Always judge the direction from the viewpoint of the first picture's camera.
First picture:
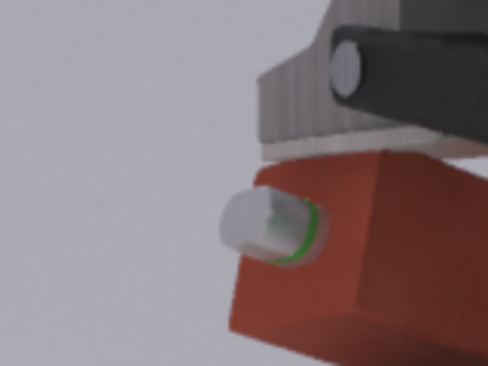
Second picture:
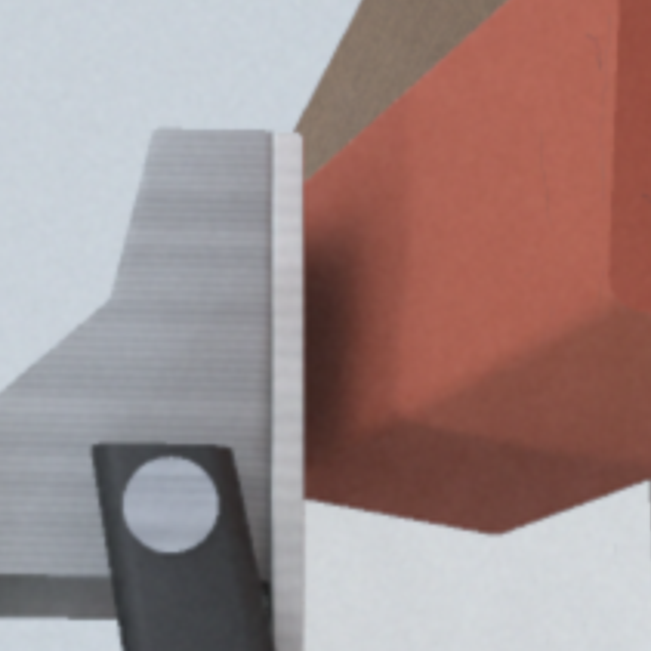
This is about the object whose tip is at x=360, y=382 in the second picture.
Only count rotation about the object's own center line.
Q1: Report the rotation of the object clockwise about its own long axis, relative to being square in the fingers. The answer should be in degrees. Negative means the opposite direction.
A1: -6

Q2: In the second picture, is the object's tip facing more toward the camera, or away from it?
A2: Away

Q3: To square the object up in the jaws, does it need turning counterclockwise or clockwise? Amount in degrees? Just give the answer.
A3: Clockwise, 6°
